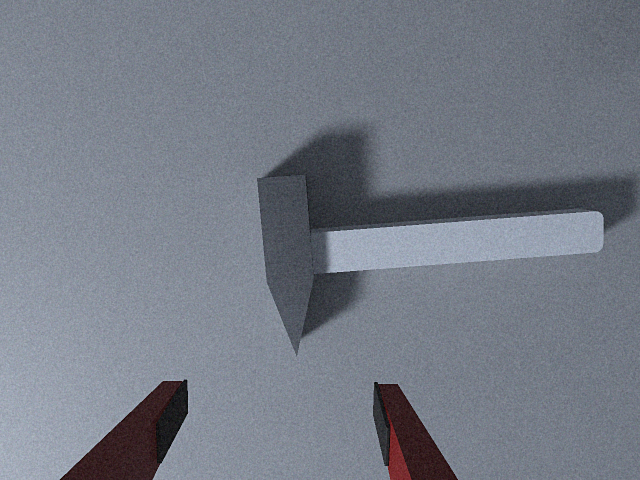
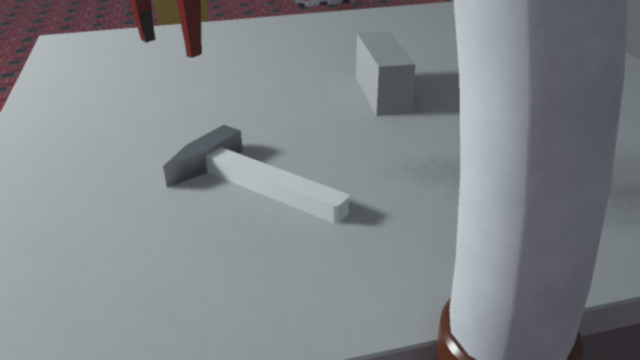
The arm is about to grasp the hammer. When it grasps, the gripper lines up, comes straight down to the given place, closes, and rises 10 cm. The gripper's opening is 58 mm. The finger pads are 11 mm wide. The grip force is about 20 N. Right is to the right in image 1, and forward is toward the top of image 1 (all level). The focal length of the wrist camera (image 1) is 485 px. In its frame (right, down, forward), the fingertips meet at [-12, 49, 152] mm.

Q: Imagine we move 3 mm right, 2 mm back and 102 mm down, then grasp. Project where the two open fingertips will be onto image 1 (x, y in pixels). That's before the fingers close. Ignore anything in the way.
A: [245, 308] and [356, 310]

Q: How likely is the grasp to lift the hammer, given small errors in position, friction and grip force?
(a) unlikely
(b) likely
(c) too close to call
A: a
